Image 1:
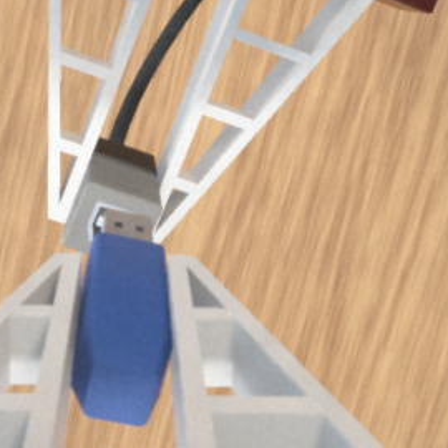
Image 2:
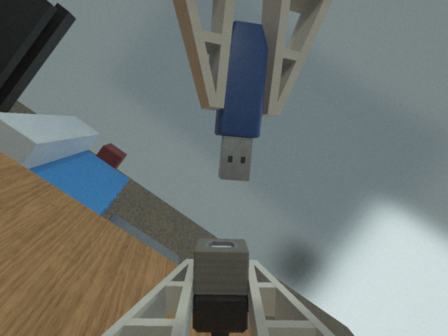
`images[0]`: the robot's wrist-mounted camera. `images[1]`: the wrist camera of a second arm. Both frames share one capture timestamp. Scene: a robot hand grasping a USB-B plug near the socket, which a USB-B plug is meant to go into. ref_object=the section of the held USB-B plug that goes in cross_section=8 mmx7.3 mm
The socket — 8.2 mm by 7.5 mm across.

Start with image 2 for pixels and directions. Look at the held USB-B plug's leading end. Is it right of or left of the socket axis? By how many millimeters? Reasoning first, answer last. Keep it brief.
Tip at (232, 178), socket at (221, 244)
Gap along the axis ≈ 21.6 mm
Pushed straight in, it lands at (231, 255)
Its miss has a component of 9.8 px right
Scale that way ≈ 3.3 px/mm
Offset = 9.8 / 3.3 = 3.0 mm
So: right, 3.0 mm
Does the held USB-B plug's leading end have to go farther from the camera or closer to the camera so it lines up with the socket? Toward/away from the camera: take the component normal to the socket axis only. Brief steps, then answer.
Image 2: tip at (232, 178), socket at (221, 244)
Image 1: tip at (124, 230), socket at (112, 227)
Let g be the gap along the axis, d the offset away from image 2's camera, and s the offset to the right in image 2
s ≈ 3.0 mm
In image 2 it looks 18.0 mm out along the axis: 0.97 g + 0.24 d = 18.0
In image 1 it looks 0.7 mm out along the axis: 0.53 g + 0.78 d - 0.33 s = 0.7
Solving: g = 21.7 mm, d = -12.6 mm
So: farther
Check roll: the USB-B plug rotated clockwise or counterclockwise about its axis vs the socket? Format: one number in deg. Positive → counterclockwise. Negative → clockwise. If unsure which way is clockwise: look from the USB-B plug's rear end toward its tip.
+8
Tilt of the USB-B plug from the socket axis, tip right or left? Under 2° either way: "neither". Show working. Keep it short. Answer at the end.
Tip at (232, 178)
30 mm back along its center line: (242, 71)
If it were straight, that would be at (234, 72)
The difference has a component of 7.7 px right
At about 3.58 px/mm, that's 7.7 / 3.58 = 2.2 mm
Its rear end leans asin(2.2 / 30) = 4° that way, so its tip points left
So: left
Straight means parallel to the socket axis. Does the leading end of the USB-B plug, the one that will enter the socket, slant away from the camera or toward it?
away
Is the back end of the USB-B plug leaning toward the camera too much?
Yes
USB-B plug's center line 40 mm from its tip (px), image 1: (120, 386)
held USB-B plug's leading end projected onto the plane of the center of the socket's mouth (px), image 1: (121, 172)
